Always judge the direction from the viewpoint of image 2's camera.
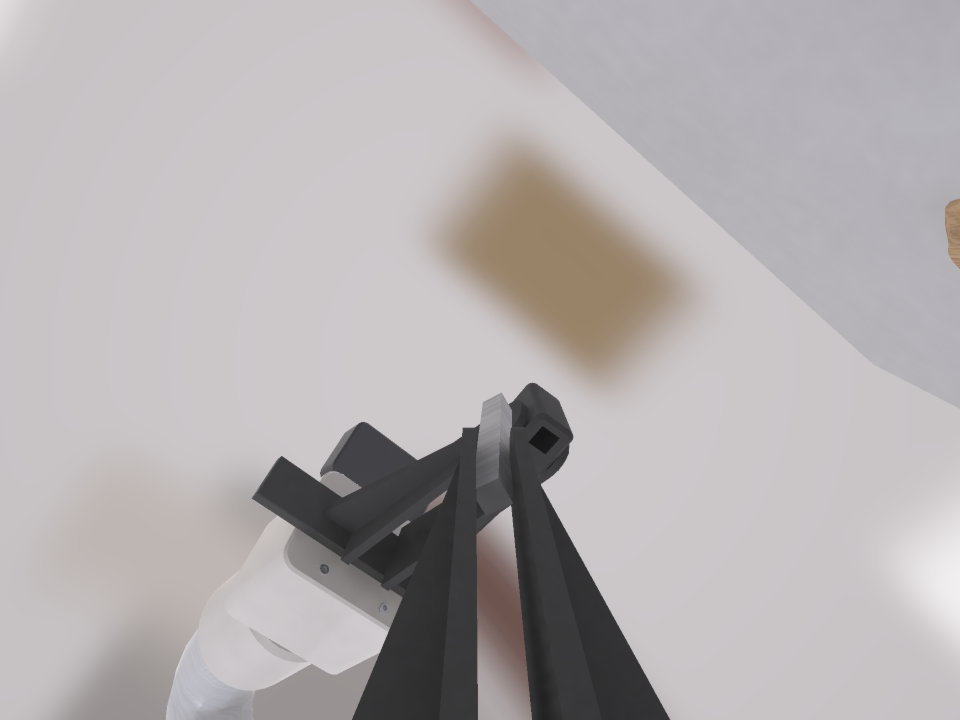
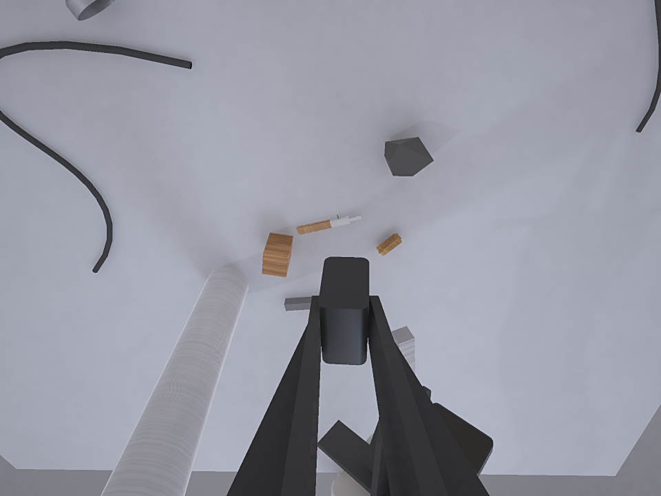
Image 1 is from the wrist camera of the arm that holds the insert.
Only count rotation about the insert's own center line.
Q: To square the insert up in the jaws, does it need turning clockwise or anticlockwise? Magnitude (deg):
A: 29 deg anticlockwise
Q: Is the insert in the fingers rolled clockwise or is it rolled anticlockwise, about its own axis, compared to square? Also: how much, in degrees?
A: 29 deg clockwise
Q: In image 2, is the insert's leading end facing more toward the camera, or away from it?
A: toward
